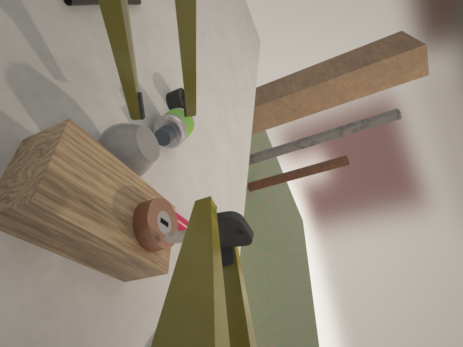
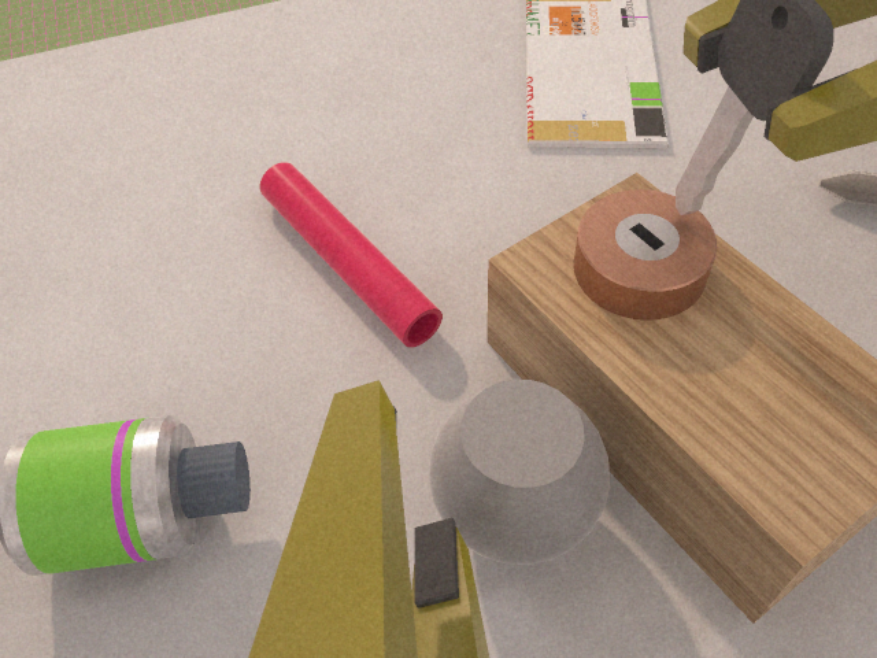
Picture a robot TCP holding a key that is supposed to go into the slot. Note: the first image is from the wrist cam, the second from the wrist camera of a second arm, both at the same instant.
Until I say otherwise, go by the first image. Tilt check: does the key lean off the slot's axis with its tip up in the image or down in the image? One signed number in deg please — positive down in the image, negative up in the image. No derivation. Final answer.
-4.6

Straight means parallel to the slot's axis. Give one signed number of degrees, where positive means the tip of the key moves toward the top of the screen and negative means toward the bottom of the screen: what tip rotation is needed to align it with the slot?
-4.6

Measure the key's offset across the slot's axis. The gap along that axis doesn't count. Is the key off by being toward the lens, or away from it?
Toward the lens, 6 mm.

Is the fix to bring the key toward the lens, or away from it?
Away from the lens, 6 mm.

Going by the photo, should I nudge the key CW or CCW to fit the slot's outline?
Nudge it 16.8° CCW.

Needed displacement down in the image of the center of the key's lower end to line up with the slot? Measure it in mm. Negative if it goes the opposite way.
-8

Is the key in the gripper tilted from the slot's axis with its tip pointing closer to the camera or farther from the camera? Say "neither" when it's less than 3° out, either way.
farther

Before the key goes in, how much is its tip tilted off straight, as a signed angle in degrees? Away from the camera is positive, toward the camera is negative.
+9.8°
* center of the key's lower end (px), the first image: (164, 237)
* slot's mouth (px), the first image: (164, 222)
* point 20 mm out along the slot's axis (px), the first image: (194, 214)
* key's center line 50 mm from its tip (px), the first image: (245, 228)
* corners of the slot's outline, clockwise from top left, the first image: (160, 217), (168, 223), (168, 227), (160, 221)
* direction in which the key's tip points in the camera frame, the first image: [-0.85, 0.20, 0.49]
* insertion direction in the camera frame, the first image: [-0.91, 0.27, 0.32]
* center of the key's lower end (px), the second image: (683, 210)
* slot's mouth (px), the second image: (647, 236)
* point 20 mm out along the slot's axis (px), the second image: (663, 167)
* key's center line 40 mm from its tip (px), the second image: (769, 53)
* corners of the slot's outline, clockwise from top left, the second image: (628, 229), (639, 222), (665, 244), (654, 251)
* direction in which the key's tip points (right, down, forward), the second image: [-0.15, 0.59, 0.79]
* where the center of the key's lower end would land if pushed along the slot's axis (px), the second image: (682, 216)
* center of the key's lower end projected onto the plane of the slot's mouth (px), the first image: (161, 238)

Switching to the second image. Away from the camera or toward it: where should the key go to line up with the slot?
Toward it

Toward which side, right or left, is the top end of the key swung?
right

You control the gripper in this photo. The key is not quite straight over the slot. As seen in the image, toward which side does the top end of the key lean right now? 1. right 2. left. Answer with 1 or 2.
1
